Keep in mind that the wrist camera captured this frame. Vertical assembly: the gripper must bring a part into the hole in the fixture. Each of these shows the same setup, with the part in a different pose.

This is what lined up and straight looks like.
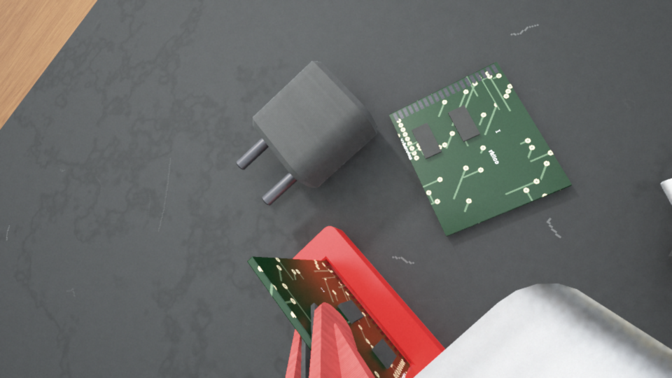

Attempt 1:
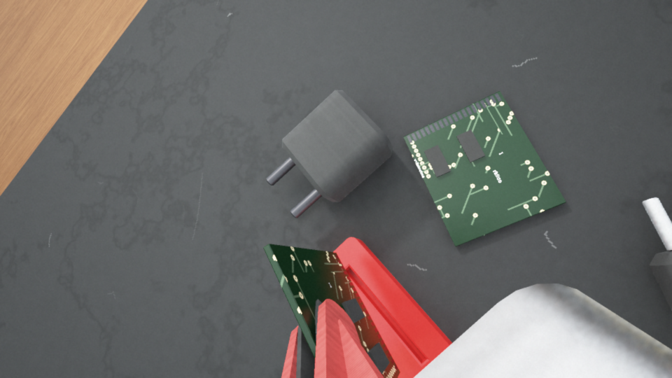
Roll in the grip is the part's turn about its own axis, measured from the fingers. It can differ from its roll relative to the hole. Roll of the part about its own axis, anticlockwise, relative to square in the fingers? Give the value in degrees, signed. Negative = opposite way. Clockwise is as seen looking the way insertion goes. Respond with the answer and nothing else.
-11.9
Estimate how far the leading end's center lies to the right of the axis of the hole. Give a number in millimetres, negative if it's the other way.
-2.5
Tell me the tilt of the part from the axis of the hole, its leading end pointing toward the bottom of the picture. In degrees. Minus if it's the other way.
0.0
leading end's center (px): (364, 310)
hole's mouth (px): (383, 312)
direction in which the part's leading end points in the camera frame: [0.30, 0.20, 0.93]
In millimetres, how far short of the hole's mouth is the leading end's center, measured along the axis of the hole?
Hard to tell when looking along the axis: probably 16 to 32 mm. A look from the side would settle it.

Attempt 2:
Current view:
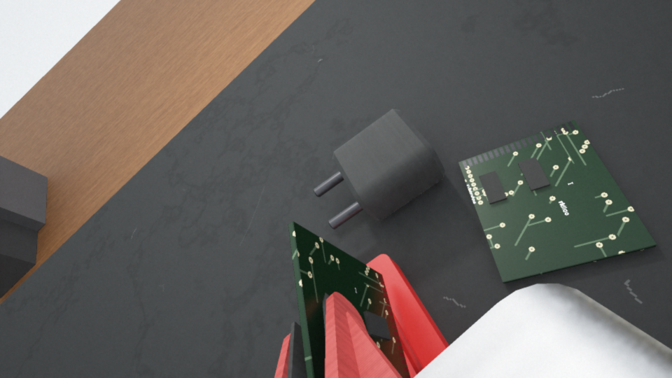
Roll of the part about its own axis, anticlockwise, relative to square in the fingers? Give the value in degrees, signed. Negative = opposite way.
-21.7
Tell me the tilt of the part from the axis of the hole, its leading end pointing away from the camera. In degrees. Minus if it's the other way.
-2.3
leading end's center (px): (397, 339)
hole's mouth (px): (402, 341)
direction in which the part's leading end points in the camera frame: [0.52, 0.43, 0.74]
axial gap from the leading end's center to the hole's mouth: 5.7 mm

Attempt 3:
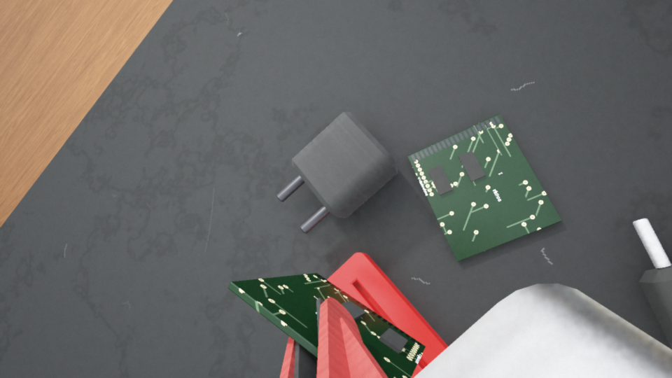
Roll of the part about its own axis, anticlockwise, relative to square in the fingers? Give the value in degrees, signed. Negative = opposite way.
17.7
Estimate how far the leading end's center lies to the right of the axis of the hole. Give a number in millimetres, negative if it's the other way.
-2.2
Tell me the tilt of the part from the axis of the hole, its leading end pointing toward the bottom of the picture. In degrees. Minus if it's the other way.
-1.5
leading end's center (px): (366, 309)
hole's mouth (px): (388, 324)
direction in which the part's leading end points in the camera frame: [0.34, 0.17, 0.93]
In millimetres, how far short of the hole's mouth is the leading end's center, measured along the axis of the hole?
Hard to tell when looking along the axis: probably 26 to 42 mm. A look from the side would settle it.
